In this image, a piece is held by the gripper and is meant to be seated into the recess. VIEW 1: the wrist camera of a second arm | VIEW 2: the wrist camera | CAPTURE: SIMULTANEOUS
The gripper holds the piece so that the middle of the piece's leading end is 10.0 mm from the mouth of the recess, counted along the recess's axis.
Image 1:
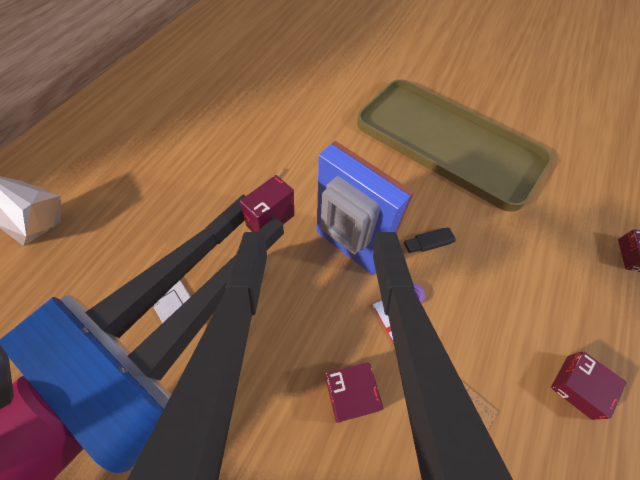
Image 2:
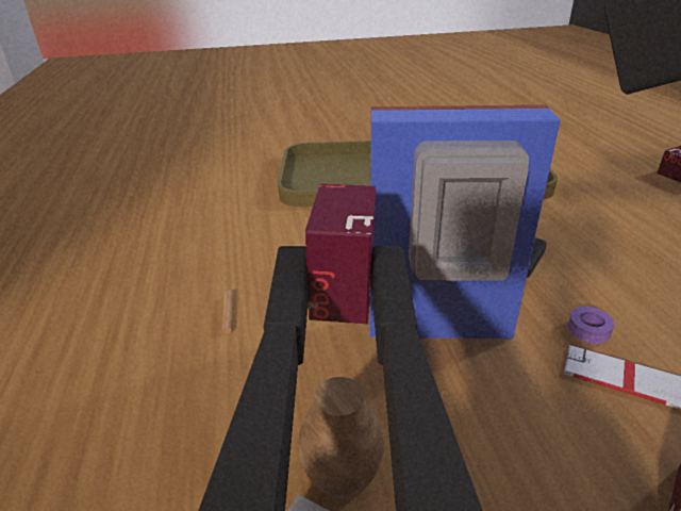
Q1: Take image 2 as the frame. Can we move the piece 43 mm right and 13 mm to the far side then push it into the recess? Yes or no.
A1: No. Tilt the piece's rear end 3° right, pivoting on its leading end. Then make that move, and guide it straight in.
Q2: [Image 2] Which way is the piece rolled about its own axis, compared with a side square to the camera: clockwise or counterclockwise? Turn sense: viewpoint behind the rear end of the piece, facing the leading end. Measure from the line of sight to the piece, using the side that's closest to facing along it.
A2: Counterclockwise
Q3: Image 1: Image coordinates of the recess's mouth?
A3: [339, 225]
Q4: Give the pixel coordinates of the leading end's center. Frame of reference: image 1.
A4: [286, 195]
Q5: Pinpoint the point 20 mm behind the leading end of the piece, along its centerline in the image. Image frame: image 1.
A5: [265, 211]
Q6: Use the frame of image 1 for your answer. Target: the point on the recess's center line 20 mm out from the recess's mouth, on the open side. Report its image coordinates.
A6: [321, 242]
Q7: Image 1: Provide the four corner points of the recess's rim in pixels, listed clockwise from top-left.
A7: [330, 203], [353, 220], [348, 244], [328, 229]
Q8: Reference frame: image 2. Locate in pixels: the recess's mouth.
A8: [468, 225]
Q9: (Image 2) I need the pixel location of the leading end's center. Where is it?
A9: [347, 226]
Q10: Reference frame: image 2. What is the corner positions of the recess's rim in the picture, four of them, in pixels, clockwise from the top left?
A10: [444, 183], [503, 183], [490, 264], [436, 264]
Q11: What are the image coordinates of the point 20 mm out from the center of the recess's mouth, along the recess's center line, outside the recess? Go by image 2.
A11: [478, 255]
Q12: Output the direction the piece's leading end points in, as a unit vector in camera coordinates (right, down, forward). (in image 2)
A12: [0.10, -0.53, 0.84]
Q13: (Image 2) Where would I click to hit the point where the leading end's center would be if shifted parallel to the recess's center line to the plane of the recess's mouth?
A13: [348, 213]
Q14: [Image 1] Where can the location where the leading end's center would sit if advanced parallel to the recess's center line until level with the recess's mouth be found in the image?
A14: [295, 187]
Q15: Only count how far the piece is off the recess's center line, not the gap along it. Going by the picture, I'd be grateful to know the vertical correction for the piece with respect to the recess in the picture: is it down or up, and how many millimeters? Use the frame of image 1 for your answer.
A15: Down, 43 mm
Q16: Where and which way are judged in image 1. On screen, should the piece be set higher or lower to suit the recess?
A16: lower
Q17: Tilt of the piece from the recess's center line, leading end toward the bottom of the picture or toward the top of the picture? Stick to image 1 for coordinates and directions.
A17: Down
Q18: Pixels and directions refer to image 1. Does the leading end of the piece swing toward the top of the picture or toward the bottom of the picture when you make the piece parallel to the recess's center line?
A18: Up
